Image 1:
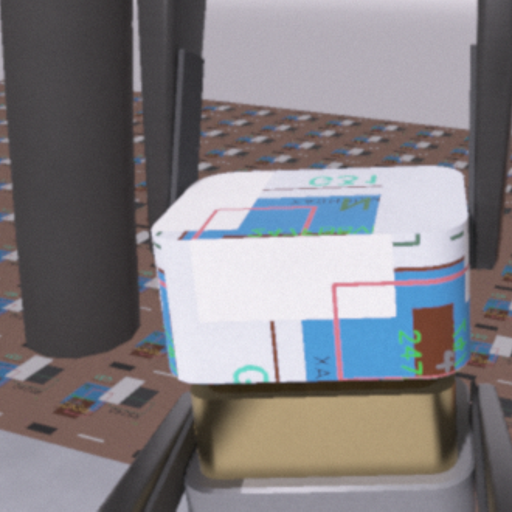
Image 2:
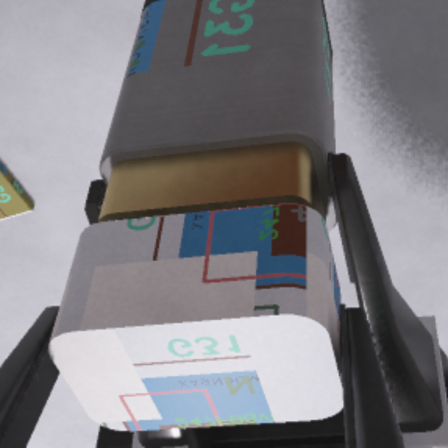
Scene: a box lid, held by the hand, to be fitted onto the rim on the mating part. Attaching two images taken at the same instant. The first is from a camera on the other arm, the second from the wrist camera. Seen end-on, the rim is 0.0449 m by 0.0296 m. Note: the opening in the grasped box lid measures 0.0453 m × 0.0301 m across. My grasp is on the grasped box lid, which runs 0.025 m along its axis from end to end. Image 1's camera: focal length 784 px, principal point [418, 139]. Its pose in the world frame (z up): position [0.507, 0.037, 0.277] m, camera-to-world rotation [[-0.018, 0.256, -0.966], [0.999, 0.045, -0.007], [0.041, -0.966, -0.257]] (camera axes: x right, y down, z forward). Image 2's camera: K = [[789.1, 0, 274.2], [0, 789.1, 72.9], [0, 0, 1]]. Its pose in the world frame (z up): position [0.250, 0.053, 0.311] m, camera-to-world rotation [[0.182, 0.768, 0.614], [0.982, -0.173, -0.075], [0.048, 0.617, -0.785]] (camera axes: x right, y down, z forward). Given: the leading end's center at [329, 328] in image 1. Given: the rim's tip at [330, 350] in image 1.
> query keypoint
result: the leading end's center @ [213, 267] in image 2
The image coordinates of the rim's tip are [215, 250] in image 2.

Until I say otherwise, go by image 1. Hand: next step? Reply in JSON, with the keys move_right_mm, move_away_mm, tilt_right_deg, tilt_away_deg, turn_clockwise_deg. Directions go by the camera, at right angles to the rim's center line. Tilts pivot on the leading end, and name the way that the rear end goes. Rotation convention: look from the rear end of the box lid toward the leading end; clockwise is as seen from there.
{"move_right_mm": 0.0, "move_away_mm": -0.1, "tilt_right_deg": 0, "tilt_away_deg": 0, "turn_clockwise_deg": 0}
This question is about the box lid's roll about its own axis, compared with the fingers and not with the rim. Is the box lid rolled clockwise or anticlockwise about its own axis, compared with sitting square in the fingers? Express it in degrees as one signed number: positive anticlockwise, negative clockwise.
8
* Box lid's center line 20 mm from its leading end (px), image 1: [321, 224]
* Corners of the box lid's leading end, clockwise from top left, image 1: [216, 289], [464, 282], [473, 378], [158, 386]
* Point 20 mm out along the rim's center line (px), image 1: [322, 248]
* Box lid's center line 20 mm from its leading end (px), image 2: [203, 354]
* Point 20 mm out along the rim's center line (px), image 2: [205, 334]
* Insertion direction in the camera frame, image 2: [0.03, -0.63, 0.78]
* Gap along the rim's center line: 4 mm
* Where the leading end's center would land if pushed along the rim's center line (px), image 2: [214, 250]
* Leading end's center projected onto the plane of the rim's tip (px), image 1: [330, 350]
